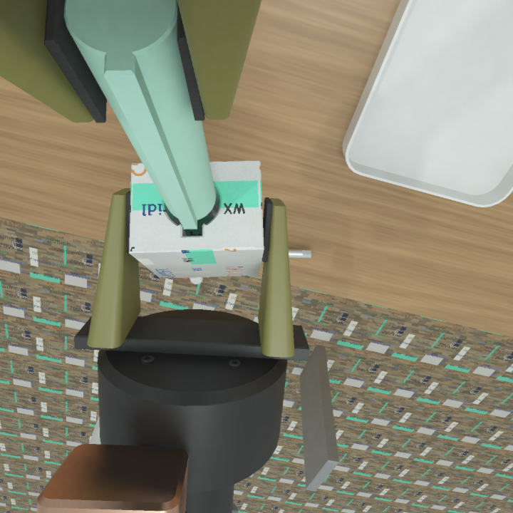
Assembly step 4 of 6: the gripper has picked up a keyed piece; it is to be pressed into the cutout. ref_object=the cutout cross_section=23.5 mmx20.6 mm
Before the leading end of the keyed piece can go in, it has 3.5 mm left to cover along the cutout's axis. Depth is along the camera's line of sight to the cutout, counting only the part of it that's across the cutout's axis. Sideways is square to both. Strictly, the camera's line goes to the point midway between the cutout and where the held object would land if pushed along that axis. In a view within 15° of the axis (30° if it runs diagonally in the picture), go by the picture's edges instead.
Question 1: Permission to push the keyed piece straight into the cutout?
Yes. It's lined up and straight, so push it straight in.
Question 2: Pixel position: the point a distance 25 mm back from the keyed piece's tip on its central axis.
(180, 168)
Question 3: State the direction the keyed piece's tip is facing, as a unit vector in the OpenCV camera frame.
[-0.02, 0.20, 0.98]
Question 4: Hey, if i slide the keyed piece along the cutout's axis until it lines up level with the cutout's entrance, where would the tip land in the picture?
(191, 200)
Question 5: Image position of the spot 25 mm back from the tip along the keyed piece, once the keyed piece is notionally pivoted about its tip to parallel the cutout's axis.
(180, 168)
